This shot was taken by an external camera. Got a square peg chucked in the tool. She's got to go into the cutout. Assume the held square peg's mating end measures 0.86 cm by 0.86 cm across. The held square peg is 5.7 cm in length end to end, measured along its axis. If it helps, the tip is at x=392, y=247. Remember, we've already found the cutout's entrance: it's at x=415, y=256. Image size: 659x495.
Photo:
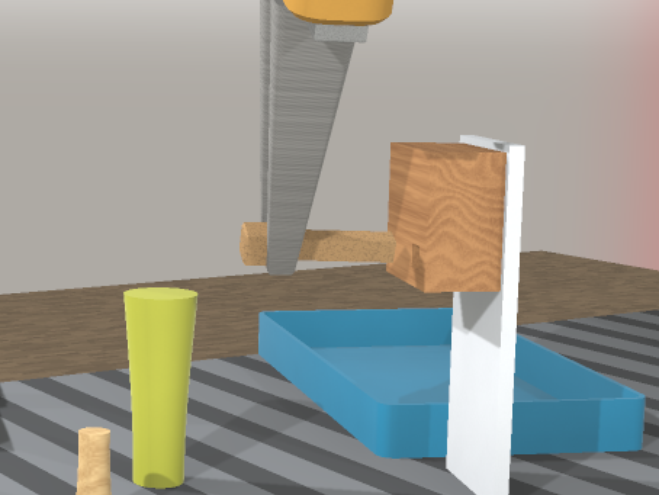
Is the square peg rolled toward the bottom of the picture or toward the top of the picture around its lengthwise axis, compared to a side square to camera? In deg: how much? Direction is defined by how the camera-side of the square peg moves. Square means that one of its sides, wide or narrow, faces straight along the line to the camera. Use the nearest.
Unclear from this view: probably between 7.0 degrees down and 37.0 degrees down. A closer look or another angle would help.
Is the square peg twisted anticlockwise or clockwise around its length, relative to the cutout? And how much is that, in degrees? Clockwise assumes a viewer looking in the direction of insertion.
Can't tell exactly from this view: somewhere between 32.0 degrees clockwise and 3.0 degrees clockwise. A closer look or another angle would help.
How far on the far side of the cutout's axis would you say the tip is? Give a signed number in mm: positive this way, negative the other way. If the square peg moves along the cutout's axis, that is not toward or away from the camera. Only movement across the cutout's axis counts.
0
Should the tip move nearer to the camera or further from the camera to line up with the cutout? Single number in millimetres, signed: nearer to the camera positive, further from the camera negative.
0
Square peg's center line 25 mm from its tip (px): x=326, y=245
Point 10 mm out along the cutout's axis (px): x=389, y=257
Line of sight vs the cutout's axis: 73.4 degrees
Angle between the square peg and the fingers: 90.0 degrees
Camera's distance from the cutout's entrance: 60.6 cm
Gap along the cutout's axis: 9 mm
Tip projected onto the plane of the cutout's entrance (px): x=415, y=247
